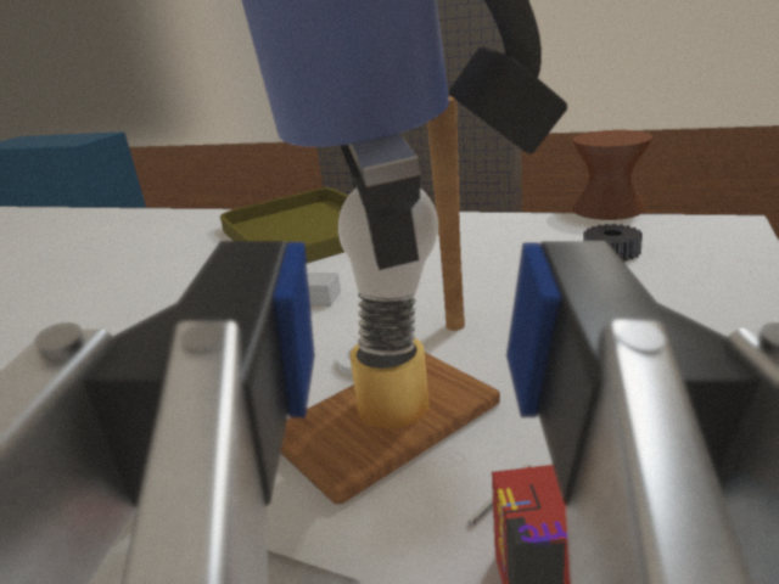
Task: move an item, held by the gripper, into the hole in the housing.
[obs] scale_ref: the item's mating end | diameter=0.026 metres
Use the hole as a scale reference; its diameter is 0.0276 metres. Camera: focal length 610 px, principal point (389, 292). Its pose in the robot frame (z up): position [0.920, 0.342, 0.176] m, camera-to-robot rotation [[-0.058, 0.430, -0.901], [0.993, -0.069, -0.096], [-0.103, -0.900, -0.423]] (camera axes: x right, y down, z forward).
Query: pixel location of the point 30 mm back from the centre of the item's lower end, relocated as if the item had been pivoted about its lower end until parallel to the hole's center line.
(378, 285)
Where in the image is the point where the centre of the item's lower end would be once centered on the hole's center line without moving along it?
(386, 346)
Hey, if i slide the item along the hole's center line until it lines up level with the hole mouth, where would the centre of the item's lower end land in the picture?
(386, 351)
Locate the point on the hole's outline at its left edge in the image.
(356, 355)
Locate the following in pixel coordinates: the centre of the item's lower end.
(386, 346)
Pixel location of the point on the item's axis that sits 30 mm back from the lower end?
(387, 280)
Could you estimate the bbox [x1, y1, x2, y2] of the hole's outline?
[356, 336, 417, 368]
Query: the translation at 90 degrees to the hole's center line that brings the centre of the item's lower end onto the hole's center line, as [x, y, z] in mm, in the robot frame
[0.2, 0.0, 0.0]
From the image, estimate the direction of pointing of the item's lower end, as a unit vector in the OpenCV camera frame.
[-0.02, 0.97, 0.26]
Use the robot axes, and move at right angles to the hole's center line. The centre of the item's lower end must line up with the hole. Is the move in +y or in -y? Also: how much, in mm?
0.0 mm
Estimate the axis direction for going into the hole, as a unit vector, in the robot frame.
[0.00, 0.00, -1.00]
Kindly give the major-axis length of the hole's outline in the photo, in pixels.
61 px
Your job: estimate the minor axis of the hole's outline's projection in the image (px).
31 px
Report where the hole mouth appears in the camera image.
(386, 351)
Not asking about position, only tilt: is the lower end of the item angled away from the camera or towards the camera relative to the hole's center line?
towards
